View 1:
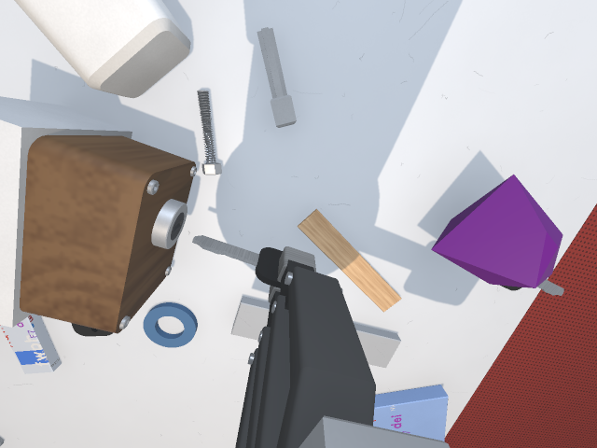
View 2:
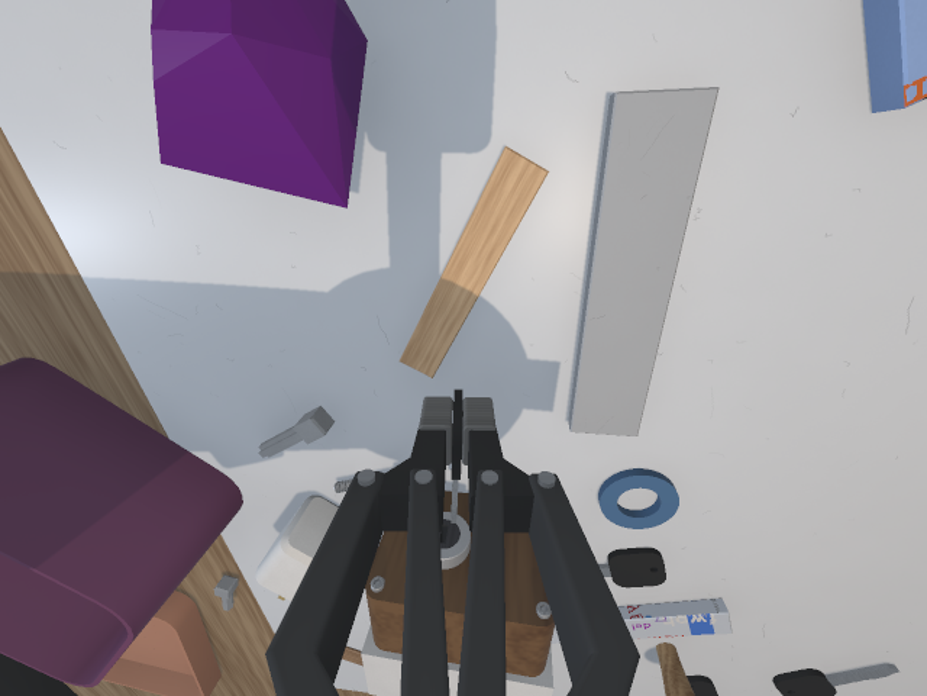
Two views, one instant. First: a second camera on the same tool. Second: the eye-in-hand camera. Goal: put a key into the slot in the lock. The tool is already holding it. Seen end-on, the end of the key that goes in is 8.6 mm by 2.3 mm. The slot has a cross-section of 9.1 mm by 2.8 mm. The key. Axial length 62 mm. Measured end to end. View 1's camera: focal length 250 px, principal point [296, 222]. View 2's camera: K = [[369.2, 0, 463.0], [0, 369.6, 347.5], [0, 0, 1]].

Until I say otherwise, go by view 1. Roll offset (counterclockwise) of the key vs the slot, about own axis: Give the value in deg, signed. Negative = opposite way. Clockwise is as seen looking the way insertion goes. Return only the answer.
8
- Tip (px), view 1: [193, 239]
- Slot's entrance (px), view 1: [177, 226]
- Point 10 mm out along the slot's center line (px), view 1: [197, 232]
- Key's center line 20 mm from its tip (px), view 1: [232, 252]
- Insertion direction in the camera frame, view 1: [-0.93, -0.32, -0.16]
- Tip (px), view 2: [453, 521]
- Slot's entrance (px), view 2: [443, 533]
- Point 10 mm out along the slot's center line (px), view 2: [443, 518]
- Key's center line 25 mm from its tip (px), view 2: [455, 478]
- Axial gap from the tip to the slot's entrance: 8.8 mm
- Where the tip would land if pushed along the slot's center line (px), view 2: [453, 534]
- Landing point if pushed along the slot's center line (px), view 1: [175, 233]
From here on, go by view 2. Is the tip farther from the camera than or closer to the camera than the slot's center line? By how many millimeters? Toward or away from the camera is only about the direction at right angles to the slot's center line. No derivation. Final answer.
0.7 mm closer
